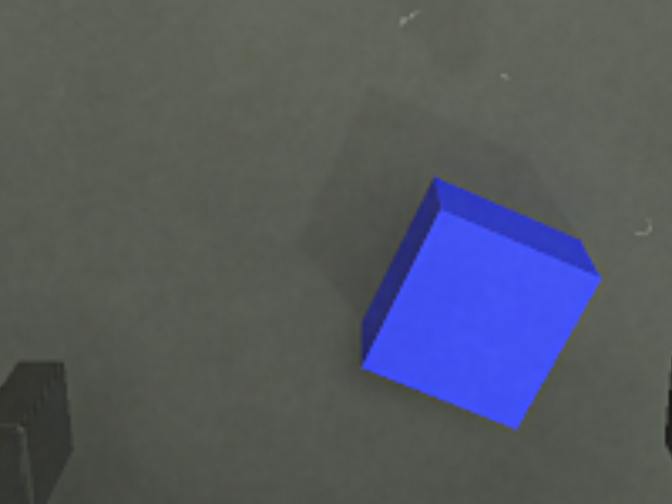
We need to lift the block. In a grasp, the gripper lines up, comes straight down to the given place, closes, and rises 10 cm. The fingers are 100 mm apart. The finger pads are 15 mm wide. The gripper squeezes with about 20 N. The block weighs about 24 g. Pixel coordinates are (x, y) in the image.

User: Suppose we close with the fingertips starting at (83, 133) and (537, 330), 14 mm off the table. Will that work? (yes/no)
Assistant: no
